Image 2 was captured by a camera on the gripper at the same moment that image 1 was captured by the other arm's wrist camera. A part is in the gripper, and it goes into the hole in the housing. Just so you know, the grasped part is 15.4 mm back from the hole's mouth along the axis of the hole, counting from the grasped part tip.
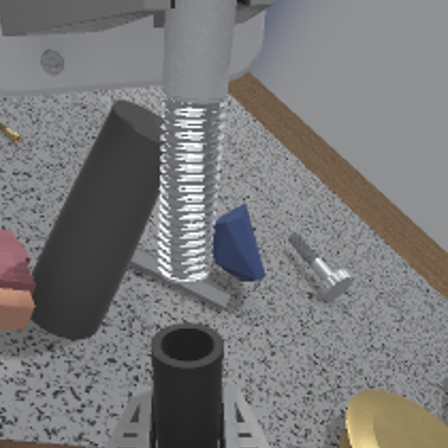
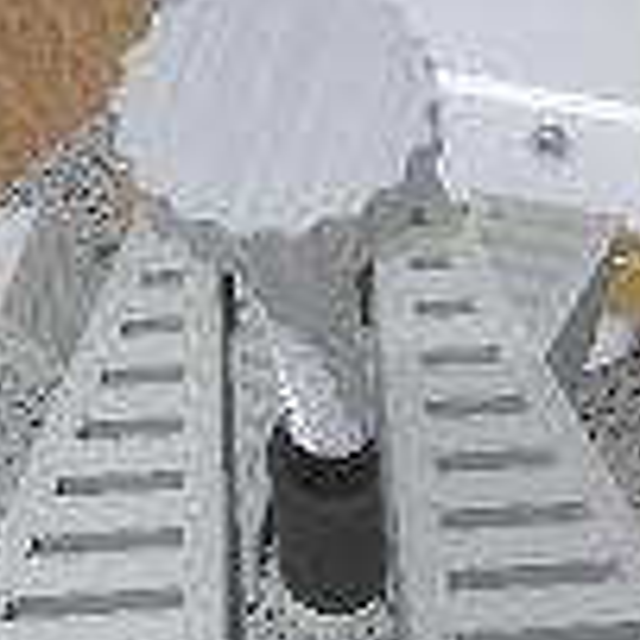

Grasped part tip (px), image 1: (183, 272)
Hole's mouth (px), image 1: (187, 344)
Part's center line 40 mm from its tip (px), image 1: (200, 12)
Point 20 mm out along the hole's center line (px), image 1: (187, 255)
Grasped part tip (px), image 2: (333, 414)
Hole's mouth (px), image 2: (332, 454)
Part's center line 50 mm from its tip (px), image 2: (285, 156)
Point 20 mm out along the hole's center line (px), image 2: (330, 378)
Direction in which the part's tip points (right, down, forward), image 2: [0.08, 0.51, 0.86]
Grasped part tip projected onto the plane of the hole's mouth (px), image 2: (335, 470)
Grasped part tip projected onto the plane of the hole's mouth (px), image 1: (184, 338)
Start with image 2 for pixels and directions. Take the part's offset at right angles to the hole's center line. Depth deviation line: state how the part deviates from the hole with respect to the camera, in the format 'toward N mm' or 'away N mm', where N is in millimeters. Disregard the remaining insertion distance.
toward 2 mm
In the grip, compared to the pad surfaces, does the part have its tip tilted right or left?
Right
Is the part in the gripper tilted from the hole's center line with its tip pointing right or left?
Right
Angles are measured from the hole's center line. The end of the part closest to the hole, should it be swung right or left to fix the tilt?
It should be swung left.
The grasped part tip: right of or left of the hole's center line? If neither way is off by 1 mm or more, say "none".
none
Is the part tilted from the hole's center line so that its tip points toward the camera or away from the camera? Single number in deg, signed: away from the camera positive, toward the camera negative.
0
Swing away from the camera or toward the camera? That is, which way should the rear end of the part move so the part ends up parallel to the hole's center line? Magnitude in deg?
0°
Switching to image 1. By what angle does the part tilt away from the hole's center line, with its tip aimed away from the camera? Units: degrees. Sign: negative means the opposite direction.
-1
